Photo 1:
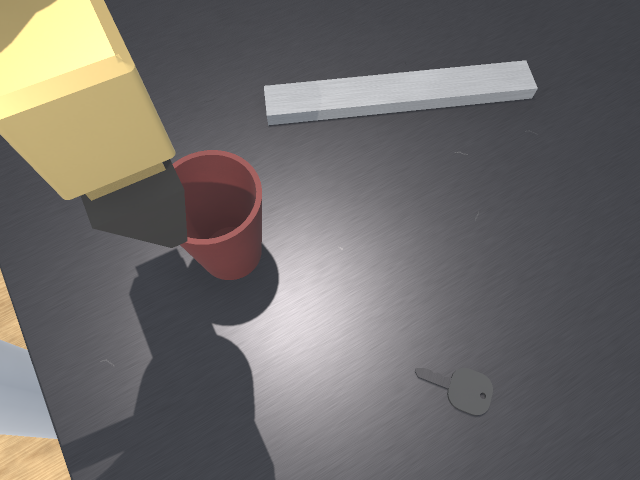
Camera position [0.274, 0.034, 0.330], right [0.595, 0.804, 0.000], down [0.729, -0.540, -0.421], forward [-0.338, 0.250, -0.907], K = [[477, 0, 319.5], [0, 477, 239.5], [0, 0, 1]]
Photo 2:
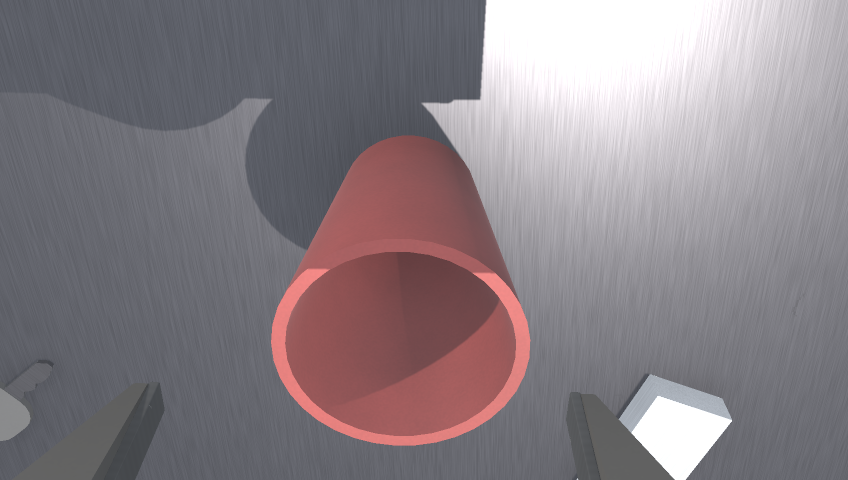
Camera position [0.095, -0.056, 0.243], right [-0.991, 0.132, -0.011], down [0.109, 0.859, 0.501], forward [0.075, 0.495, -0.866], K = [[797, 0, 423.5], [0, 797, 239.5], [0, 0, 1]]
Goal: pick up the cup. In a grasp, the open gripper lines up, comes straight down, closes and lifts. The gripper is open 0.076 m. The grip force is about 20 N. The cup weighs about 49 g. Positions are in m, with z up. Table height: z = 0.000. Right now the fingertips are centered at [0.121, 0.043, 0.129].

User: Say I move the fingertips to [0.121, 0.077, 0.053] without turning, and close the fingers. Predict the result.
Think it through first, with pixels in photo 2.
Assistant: Open fingertips: [272, 309] and [532, 315]
Their height above the table: 0.053 m
Way in: clear.
The fingers overlap it by 0.032 m from their tips.
Width at the pads: 0.060 m
Once gripped, the pads press on it about 10° from head-on.
Weight: about 49 g
Center of mass: [405, 259], 0.011 m horizontally from the middle of where it's gripped
The pads can hold that.
Answer: It's held firmly, and lifts cleanly.
